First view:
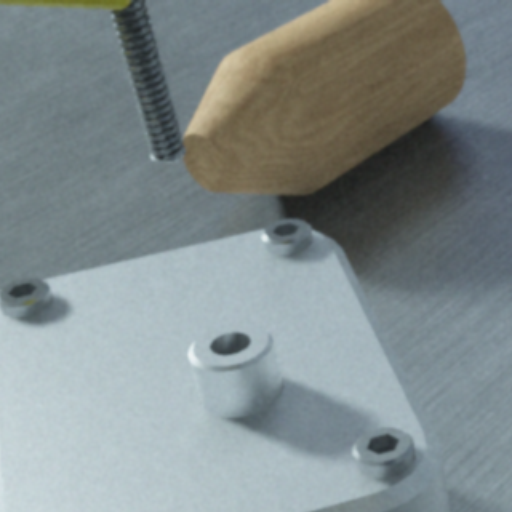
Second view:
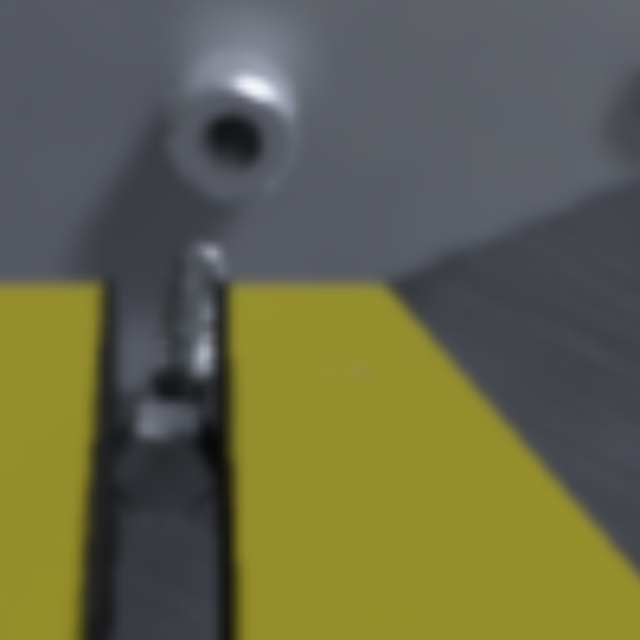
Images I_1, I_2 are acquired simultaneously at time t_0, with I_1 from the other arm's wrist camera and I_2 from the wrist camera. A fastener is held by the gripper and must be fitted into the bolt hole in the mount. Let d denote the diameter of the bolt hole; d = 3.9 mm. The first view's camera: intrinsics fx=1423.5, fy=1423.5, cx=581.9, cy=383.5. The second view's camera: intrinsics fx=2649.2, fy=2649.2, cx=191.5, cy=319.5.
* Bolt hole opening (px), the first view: (230, 343)
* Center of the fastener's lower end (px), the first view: (168, 155)
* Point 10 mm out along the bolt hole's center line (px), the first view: (208, 252)
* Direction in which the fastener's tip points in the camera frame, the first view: [0.05, 0.76, 0.65]
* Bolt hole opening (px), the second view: (232, 142)
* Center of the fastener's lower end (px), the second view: (198, 269)
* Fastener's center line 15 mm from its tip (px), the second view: (177, 391)
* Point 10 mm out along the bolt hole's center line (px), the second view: (234, 203)
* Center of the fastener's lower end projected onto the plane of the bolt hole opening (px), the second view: (198, 134)
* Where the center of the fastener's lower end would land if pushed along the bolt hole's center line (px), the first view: (219, 356)

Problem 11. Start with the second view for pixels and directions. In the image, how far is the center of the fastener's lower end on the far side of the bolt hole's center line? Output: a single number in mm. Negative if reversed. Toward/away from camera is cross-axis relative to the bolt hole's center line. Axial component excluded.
-0.6

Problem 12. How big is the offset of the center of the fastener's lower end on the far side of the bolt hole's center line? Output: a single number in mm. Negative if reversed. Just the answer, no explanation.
-0.6

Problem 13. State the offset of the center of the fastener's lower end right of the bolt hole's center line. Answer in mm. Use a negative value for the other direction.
-2.1

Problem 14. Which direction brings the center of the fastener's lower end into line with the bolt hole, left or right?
Right
